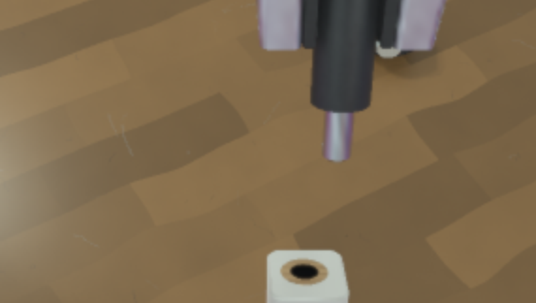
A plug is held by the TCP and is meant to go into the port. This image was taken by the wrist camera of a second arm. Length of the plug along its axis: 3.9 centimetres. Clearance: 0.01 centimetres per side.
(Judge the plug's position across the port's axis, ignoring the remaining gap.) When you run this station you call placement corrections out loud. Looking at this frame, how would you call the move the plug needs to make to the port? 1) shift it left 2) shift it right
1

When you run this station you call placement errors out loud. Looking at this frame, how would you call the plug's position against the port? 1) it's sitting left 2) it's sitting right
2

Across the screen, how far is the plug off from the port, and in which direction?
4.7 mm to the right
